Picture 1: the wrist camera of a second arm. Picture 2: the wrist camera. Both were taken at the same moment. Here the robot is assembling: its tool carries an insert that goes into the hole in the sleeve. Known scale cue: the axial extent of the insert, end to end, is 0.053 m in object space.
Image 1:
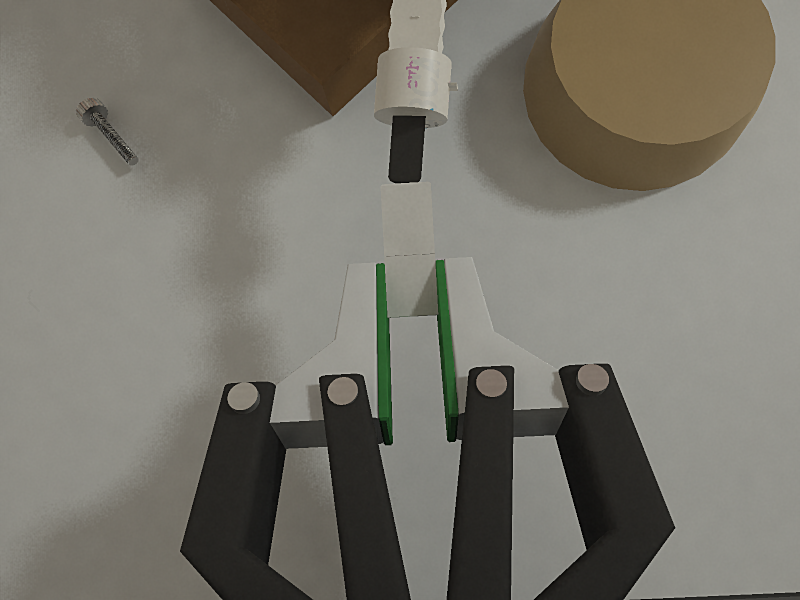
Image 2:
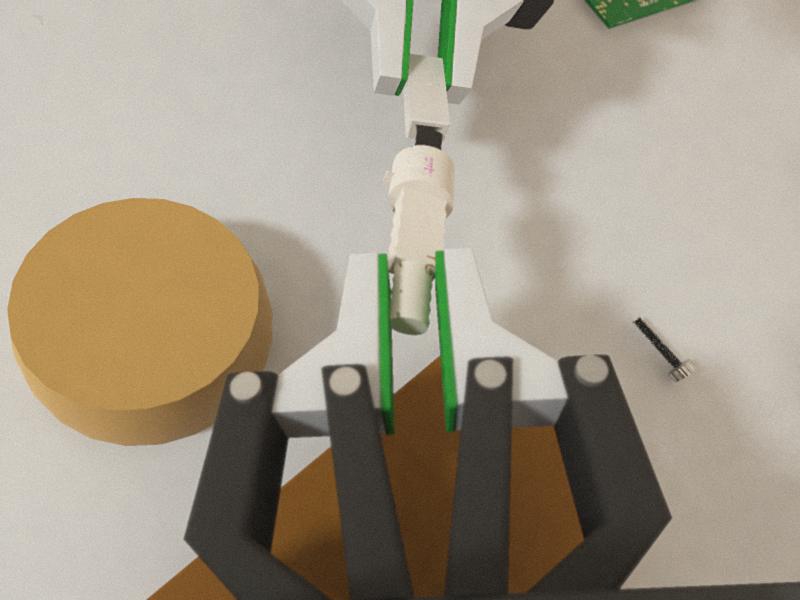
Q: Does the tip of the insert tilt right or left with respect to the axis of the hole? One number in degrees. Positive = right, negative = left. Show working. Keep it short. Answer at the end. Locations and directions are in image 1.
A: Tip at (405, 183)
30 mm back along its center line: (417, 20)
If it were straight, that would be at (396, 22)
The difference has a component of 21.3 px right
At about 5.42 px/mm, that's 21.3 / 5.42 = 3.9 mm
Its back end leans asin(3.9 / 30) = 7° that way, so its tip points left
Answer: -7

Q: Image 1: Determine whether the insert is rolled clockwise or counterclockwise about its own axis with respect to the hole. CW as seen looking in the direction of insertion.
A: clockwise

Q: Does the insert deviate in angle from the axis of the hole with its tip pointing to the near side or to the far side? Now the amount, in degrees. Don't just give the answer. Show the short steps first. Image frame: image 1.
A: Tip at (405, 183)
30 mm back along its center line: (417, 20)
If it were straight, that would be at (396, 22)
The difference has a component of 1.9 px to the near side
At about 2.73 px/mm, that's 1.9 / 2.73 = 0.7 mm
Its back end leans asin(0.7 / 30) = 1° that way, so its tip points to the far side
Answer: far side, 1°
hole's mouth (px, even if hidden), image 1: (405, 186)
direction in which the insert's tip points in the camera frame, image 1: [-0.08, 1.00, -0.01]
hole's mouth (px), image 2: (427, 131)
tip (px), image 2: (427, 132)
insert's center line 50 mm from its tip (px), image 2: (409, 314)
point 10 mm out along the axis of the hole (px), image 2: (430, 162)
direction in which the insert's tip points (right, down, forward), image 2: [0.09, -0.81, 0.58]
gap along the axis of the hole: 0.5 mm
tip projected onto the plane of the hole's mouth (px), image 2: (427, 131)
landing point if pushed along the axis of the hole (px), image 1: (405, 186)

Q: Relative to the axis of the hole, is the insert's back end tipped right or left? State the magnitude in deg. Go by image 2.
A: left, 7°

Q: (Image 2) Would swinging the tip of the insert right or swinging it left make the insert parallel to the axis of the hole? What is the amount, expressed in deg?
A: left, 7°
